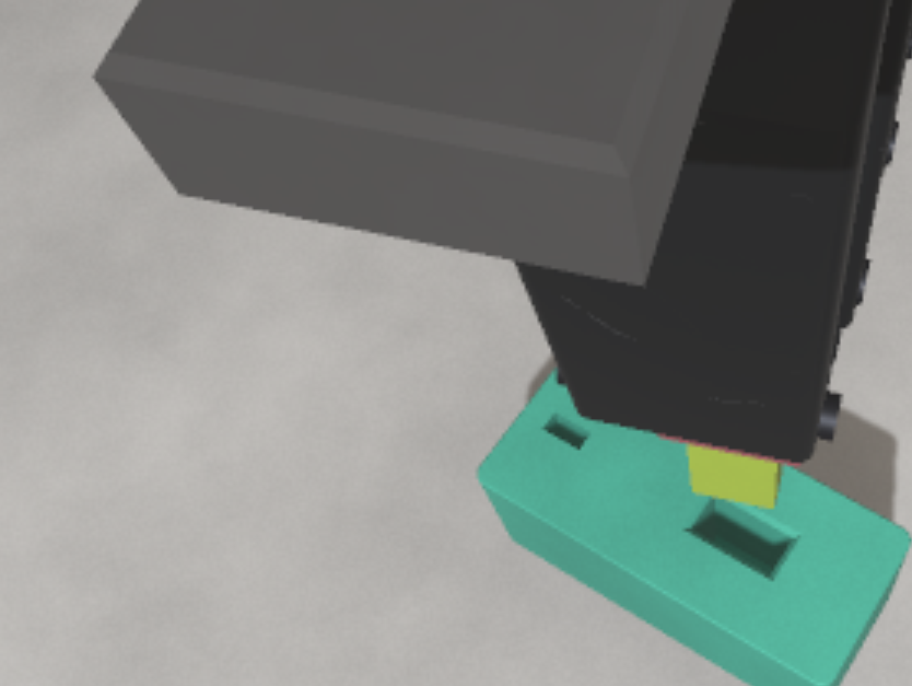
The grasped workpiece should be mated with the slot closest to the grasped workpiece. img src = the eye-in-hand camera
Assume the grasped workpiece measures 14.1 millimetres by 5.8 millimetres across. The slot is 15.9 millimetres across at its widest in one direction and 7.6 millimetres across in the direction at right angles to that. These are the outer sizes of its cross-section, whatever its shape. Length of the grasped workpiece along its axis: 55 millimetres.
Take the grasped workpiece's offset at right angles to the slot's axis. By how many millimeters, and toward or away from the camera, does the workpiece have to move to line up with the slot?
6.5 mm toward the camera.
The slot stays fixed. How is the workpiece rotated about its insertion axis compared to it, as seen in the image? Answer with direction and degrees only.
counterclockwise 19 degrees
